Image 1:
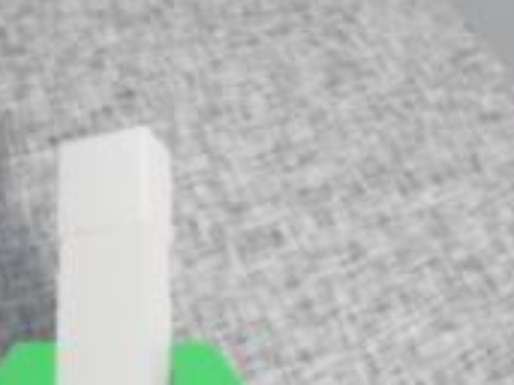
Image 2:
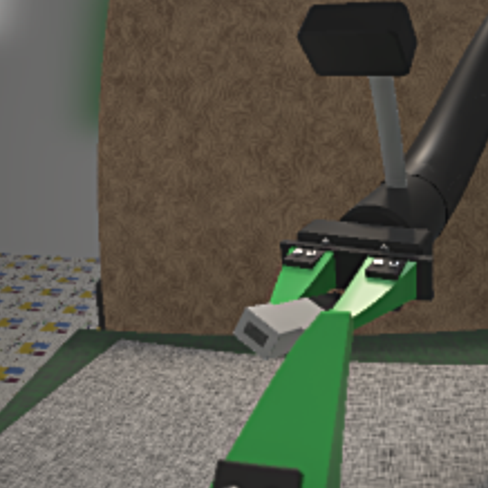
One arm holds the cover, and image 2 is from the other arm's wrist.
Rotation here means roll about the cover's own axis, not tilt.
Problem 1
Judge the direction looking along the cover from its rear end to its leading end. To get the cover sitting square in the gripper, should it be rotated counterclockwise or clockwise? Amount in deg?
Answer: clockwise, 25.9°
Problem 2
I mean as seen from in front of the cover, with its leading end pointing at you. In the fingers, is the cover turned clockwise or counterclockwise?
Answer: clockwise
